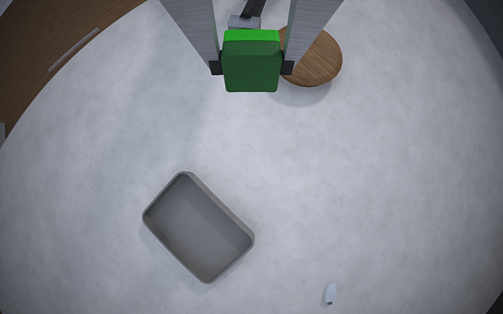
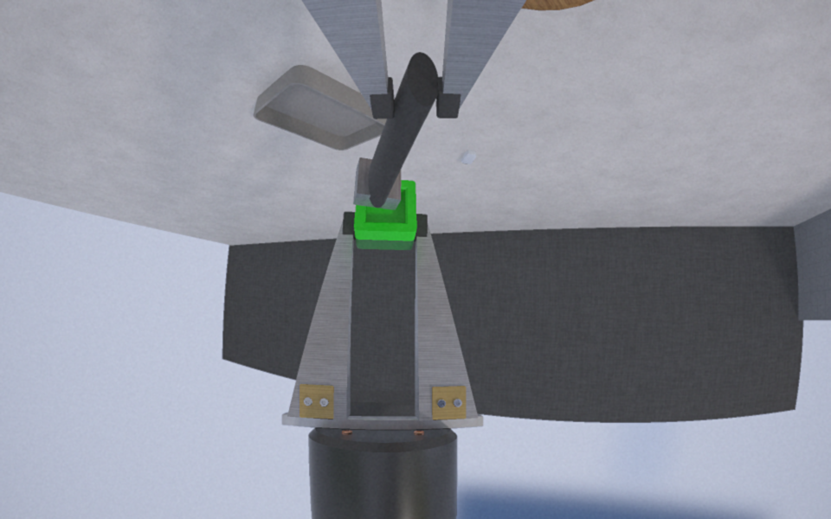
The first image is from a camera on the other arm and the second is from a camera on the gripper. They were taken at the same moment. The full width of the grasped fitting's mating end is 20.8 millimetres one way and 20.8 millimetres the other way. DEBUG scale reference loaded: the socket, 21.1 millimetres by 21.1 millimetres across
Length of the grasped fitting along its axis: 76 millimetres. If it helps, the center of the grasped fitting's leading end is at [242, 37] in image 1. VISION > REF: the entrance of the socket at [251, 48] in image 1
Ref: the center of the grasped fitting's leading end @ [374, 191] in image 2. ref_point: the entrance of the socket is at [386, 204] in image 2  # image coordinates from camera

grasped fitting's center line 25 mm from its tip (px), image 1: [250, 18]
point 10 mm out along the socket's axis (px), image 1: [251, 39]
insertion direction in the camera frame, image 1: [0.00, 0.94, -0.34]
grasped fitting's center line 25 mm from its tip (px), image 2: [386, 162]
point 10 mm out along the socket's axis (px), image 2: [386, 194]
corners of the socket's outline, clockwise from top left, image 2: [367, 187], [405, 188], [405, 222], [365, 221]
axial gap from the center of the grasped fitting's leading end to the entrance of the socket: 11.9 mm
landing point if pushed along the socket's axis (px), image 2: [374, 204]
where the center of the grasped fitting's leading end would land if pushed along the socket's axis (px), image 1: [241, 48]
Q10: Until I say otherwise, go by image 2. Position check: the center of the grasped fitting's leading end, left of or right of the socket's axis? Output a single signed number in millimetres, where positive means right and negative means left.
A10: -6.3
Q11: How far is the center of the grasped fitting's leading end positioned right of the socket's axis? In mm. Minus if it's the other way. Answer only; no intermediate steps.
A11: -6.3
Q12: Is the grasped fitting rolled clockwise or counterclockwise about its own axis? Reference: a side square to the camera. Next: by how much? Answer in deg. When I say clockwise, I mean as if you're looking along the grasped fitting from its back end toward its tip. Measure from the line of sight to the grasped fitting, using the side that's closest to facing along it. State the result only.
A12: 16 degrees counterclockwise
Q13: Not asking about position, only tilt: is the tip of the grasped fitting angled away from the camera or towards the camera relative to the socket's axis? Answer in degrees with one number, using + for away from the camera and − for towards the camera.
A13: 0
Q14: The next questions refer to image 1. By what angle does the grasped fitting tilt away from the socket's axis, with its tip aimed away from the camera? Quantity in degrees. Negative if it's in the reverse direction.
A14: 1
